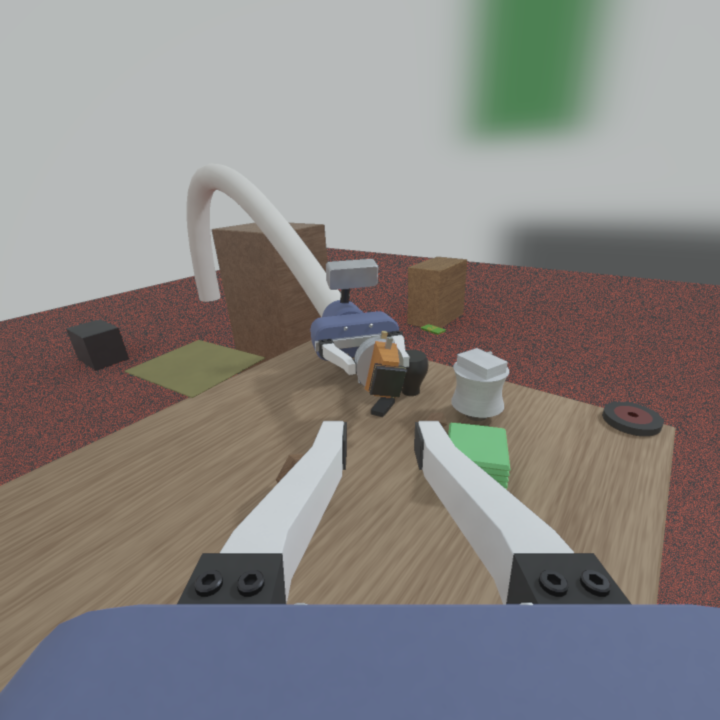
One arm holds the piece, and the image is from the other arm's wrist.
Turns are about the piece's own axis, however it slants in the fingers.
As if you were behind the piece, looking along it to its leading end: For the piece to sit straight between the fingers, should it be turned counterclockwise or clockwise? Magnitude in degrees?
12.4 degrees clockwise

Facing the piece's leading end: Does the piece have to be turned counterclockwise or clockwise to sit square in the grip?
Counterclockwise

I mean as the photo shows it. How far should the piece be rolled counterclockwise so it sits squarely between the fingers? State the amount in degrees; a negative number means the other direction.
12.4
